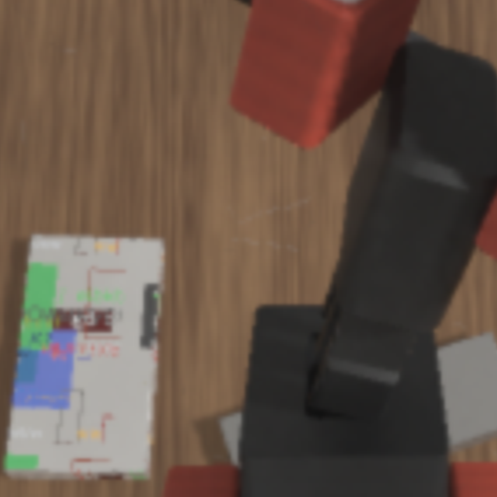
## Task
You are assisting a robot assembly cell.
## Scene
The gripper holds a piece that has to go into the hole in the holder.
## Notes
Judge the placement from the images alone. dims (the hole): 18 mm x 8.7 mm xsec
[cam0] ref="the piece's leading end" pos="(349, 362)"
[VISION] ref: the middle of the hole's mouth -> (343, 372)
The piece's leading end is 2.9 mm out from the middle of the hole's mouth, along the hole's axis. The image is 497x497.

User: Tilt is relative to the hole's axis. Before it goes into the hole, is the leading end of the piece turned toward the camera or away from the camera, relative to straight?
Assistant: away
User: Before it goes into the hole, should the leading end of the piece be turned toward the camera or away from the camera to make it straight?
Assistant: toward
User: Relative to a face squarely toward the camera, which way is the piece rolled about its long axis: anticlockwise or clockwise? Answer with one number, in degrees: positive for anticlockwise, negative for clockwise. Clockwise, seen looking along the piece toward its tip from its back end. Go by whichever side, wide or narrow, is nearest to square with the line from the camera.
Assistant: 11
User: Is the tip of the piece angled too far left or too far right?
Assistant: Too far left
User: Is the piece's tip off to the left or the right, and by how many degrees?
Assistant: The left, 15°
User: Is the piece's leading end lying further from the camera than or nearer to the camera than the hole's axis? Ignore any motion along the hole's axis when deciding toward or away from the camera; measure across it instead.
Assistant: Nearer
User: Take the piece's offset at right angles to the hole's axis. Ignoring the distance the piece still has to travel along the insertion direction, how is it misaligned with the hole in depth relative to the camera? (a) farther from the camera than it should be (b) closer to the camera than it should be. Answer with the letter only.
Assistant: b
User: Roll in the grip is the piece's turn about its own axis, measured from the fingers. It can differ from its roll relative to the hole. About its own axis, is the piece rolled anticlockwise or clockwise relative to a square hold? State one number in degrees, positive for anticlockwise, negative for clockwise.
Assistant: 24
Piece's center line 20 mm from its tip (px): (401, 230)
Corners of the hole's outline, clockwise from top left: (307, 331), (379, 331), (384, 418), (303, 419)
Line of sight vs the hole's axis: 56°
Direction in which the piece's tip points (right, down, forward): [-0.29, 0.67, 0.69]
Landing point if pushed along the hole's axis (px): (349, 384)
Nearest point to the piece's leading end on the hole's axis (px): (343, 351)
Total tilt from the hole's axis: 21°
